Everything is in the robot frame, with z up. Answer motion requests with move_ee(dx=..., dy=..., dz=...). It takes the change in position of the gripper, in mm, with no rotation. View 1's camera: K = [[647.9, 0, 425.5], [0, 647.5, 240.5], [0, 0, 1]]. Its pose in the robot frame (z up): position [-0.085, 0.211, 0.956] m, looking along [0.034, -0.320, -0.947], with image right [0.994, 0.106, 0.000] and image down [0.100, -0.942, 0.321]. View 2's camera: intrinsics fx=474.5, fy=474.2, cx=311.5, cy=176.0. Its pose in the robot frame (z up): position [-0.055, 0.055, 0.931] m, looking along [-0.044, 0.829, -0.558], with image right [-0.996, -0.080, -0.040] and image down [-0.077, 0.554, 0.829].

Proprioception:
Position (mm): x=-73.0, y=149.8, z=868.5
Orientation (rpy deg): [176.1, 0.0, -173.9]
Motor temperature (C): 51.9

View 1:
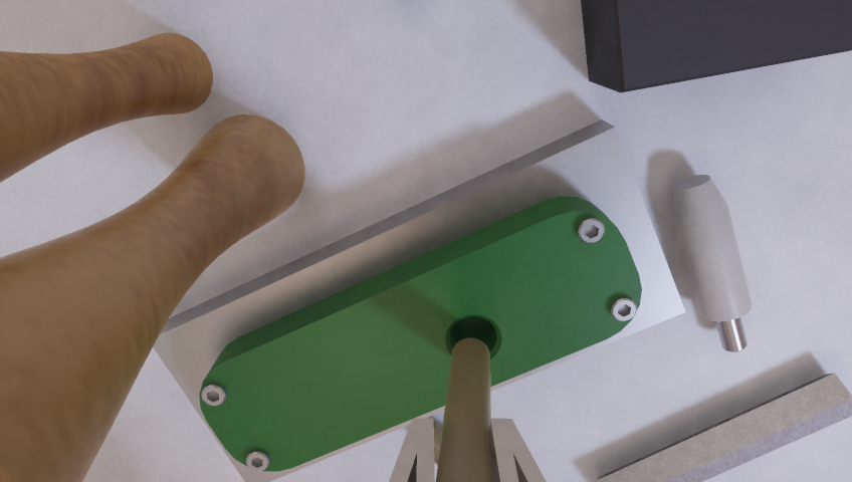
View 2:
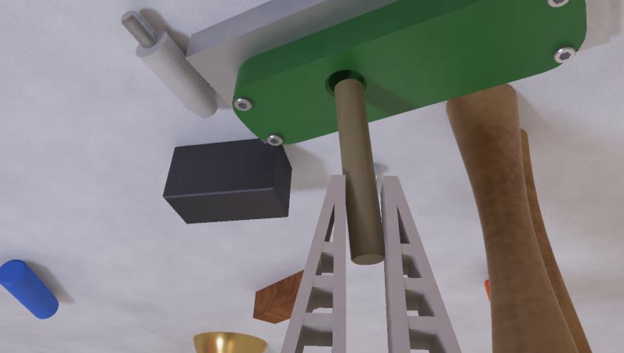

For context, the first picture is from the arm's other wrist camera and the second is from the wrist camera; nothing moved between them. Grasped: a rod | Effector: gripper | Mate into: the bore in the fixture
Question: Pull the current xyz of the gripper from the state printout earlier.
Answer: x=-73.0, y=149.8, z=868.5
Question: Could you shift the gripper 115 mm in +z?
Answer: move_ee(dx=0.0, dy=0.0, dz=115.0)
